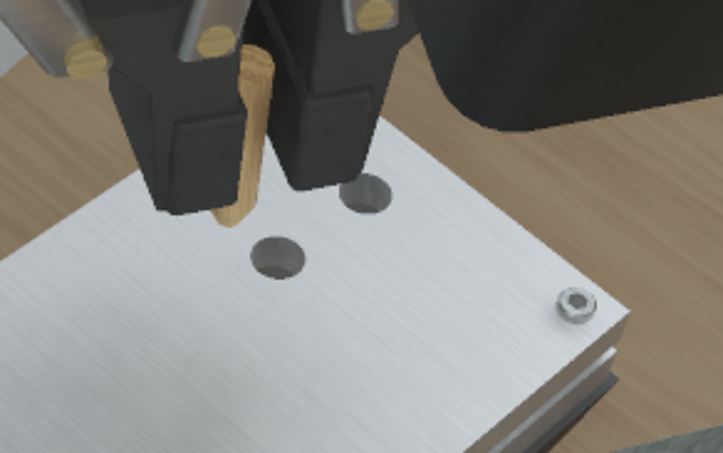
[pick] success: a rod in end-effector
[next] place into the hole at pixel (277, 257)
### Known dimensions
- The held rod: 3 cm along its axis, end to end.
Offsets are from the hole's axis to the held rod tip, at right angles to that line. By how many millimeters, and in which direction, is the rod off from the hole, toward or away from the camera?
4.7 mm toward the camera

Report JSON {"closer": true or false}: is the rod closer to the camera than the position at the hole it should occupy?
{"closer": true}

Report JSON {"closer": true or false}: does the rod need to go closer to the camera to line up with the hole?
{"closer": false}

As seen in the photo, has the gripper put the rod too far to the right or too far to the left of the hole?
It has put it too far to the left.
